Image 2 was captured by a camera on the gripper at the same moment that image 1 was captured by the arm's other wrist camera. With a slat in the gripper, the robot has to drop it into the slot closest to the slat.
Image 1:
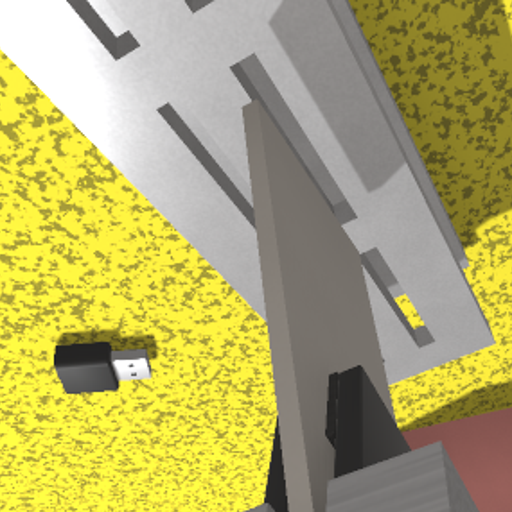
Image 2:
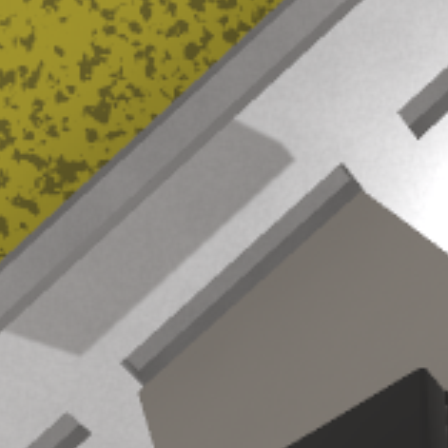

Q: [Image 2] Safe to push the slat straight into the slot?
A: Yes. It's lined up and straight, so slide it straight in.
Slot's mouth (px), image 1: (301, 151)
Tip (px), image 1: (307, 187)
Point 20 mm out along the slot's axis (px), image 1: (313, 218)
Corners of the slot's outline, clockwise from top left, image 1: (229, 67), (254, 52), (357, 217), (337, 227)
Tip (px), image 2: (255, 299)
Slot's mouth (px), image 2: (241, 276)
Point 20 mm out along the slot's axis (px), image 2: (269, 315)
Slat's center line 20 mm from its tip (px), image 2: (286, 345)
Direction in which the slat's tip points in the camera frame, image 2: [-0.29, -0.42, 0.86]
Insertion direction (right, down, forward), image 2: [-0.29, -0.41, 0.86]
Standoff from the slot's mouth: 11.4 mm
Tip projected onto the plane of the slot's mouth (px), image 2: (240, 277)
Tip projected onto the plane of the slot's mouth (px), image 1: (300, 150)
